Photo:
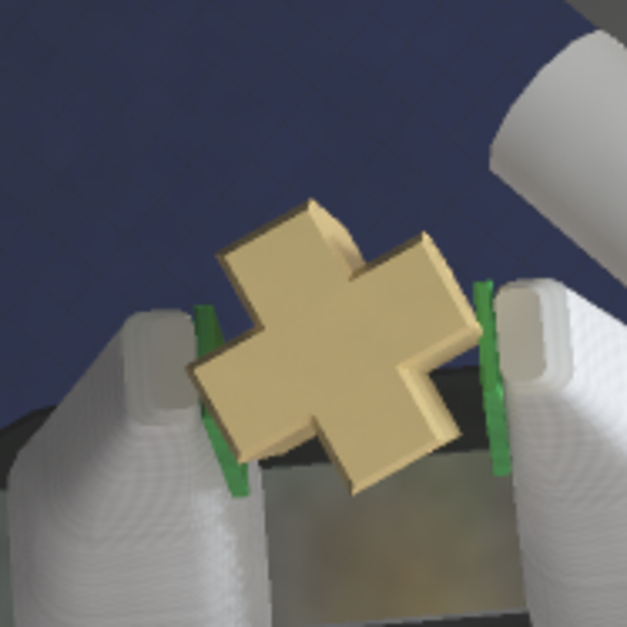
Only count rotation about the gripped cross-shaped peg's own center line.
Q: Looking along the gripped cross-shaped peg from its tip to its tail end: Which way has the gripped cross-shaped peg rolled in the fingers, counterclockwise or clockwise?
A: Counterclockwise
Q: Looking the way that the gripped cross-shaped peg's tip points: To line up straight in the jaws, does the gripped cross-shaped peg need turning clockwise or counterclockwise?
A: Counterclockwise
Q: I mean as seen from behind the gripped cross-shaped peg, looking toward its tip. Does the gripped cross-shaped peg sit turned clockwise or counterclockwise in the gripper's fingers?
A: Clockwise
